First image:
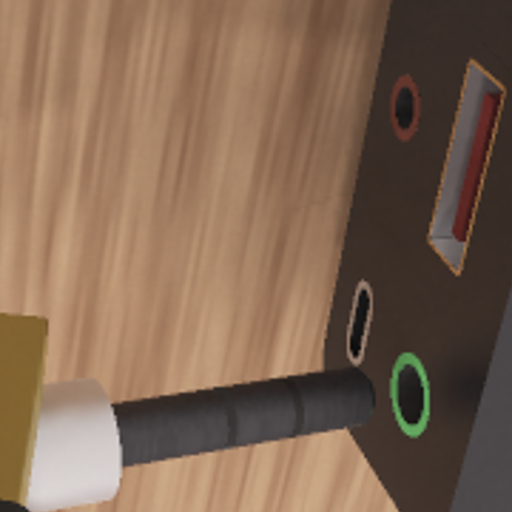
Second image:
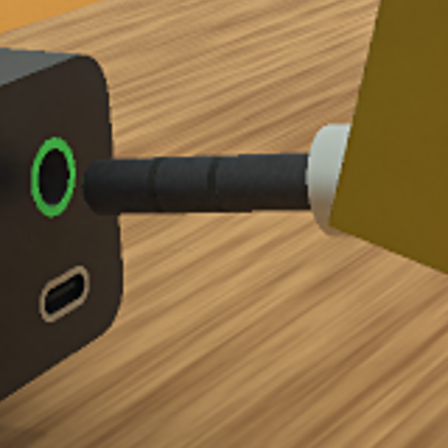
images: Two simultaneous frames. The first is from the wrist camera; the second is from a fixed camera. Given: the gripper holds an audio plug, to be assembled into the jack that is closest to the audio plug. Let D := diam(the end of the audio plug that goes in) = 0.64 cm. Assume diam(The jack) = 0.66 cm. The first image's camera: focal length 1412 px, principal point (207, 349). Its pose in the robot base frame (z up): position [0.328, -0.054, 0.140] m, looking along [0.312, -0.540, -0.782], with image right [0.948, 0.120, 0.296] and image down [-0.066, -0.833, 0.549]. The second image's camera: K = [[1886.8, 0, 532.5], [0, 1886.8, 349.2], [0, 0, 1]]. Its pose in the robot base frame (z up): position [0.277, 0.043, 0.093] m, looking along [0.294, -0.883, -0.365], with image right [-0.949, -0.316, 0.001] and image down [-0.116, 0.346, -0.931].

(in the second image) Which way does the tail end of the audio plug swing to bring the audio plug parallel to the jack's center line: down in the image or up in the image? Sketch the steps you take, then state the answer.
Tip at (92, 187)
20 mm back along its center line: (249, 183)
If it were straight, that would be at (252, 204)
The difference has a component of 20.4 px up in the image
At about 9.09 px/mm, that's 20.4 / 9.09 = 2.2 mm
Its tail end leans asin(2.2 / 20) = 6° that way, so its tip points down in the image
Answer: Down
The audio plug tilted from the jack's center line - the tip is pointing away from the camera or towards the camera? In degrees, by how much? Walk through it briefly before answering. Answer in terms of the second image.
Tip at (92, 187)
20 mm back along its center line: (249, 183)
If it were straight, that would be at (252, 204)
The difference has a component of 3.2 px towards the camera
At about 4.03 px/mm, that's 3.2 / 4.03 = 0.8 mm
Its tail end leans asin(0.8 / 20) = 2° that way, so its tip points away from the camera
Answer: Away, 2°
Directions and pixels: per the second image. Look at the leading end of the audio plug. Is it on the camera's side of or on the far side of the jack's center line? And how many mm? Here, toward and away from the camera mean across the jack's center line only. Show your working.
The second image: tip at (92, 187), jack at (53, 177)
The first image: tip at (364, 394), jack at (410, 394)
Let g be the gap along the axis, d the offset away from the second image's camera, and s the offset downward in the second image
s ≈ 0.7 mm
In the second image it looks 4.4 mm out along the axis: 0.85 g + 0.53 d = 4.4
In the first image it looks -0.4 mm across the axis (down is positive): 0.56 d - 0.83 s = -0.4
Solving: g = 5.0 mm, d = 0.3 mm
Answer: Far side, 0.3 mm
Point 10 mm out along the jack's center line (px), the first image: (323, 402)
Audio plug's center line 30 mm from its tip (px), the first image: (98, 438)
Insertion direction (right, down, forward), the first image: [0.95, -0.07, 0.31]
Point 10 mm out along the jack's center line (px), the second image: (131, 185)
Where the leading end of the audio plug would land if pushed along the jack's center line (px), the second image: (54, 183)
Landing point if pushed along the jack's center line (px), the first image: (407, 391)
